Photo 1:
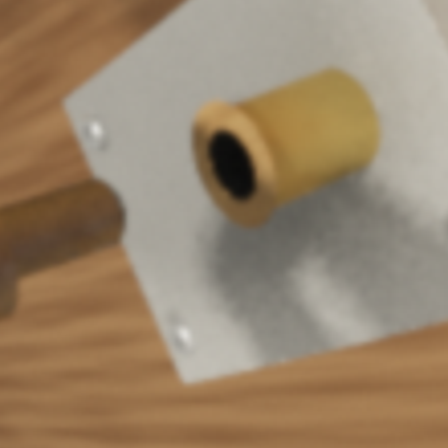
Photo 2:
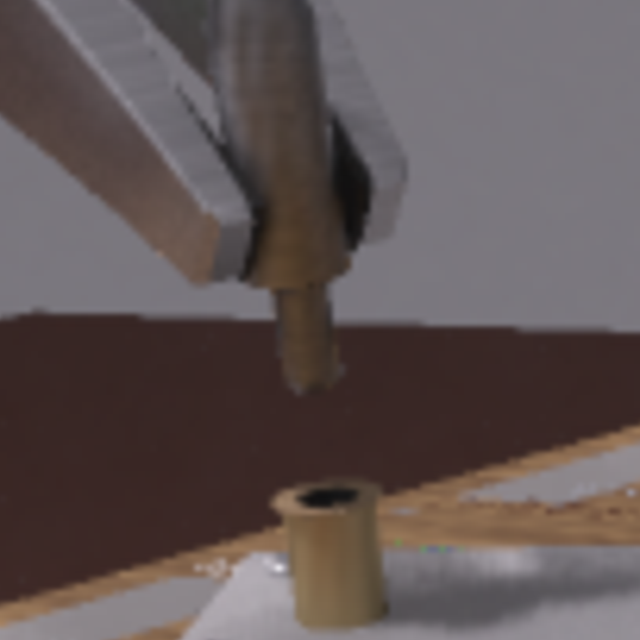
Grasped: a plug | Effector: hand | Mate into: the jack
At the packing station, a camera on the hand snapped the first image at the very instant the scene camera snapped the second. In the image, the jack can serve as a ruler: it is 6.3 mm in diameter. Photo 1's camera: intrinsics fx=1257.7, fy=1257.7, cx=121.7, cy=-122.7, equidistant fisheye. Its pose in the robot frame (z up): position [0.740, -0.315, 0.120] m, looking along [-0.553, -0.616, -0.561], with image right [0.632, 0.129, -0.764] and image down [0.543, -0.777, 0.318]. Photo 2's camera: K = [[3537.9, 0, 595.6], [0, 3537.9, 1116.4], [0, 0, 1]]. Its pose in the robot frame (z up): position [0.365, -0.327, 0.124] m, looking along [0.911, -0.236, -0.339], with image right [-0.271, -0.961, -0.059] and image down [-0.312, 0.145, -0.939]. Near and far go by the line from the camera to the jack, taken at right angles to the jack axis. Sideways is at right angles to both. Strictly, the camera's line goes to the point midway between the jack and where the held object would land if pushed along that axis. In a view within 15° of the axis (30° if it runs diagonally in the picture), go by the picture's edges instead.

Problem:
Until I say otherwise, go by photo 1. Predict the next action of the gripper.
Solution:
It's lined up and straight, so guide it straight in.
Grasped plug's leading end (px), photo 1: (113, 208)
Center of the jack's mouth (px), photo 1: (232, 165)
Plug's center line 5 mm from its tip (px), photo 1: (55, 228)
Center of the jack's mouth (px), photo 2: (327, 498)
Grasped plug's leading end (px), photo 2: (314, 386)
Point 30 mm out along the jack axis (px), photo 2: (288, 188)
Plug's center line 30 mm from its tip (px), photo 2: (267, 69)
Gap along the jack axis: 11 mm
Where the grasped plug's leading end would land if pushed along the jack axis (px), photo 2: (328, 499)
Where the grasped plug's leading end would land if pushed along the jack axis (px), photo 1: (230, 162)
